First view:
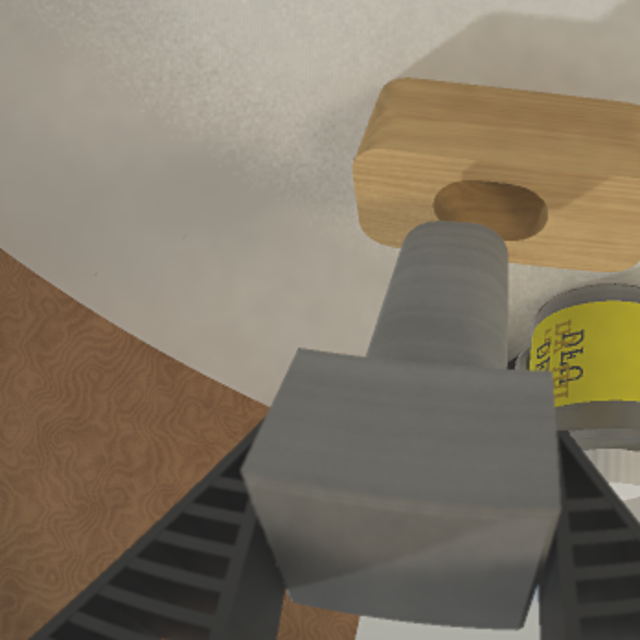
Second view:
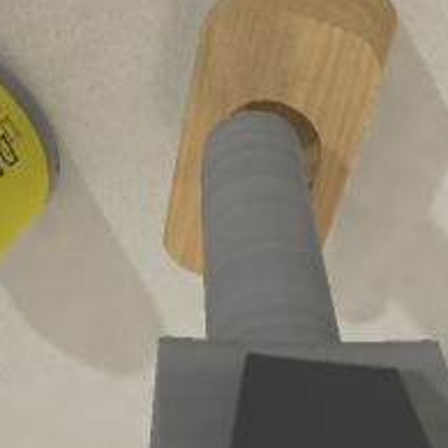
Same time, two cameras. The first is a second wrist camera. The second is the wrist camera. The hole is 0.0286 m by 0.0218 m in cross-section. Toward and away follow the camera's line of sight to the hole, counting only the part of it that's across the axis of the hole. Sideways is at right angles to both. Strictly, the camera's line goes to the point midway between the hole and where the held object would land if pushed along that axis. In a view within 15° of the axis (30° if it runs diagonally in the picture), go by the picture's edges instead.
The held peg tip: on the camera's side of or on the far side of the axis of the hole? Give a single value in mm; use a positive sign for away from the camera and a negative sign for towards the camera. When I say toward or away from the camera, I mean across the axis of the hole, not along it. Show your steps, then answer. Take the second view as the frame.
The second view: tip at [249, 163], hole at [268, 158]
The first view: tip at [454, 256], hole at [490, 212]
Let g be the gap along the axis, d the offset away from the second view's camera, and s the offset to the right in the second view
s ≈ -3.0 mm
In the second view it looks 2.6 mm out along the axis: 0.59 g + 0.81 d + 0.01 s = 2.6
In the first view it looks -6.9 mm across the axis (right is positive): 0.98 d + 0.19 s = -6.9
Solving: g = 13.3 mm, d = -6.5 mm
=> -6.5

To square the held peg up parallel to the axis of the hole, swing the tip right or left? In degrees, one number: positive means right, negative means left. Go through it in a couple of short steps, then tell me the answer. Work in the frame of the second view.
Tip at [249, 163]
30 mm back along its center line: [262, 277]
If it were straight, that would be at [194, 257]
The difference has a component of 69.7 px right
At about 6.19 px/mm, that's 69.7 / 6.19 = 11.3 mm
Its tail end leans asin(11.3 / 30) = 22° that way, so its tip points left
=> 22
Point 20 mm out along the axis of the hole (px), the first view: [481, 279]
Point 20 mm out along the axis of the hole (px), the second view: [239, 211]
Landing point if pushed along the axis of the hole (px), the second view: [268, 129]
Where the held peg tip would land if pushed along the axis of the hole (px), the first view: [462, 213]
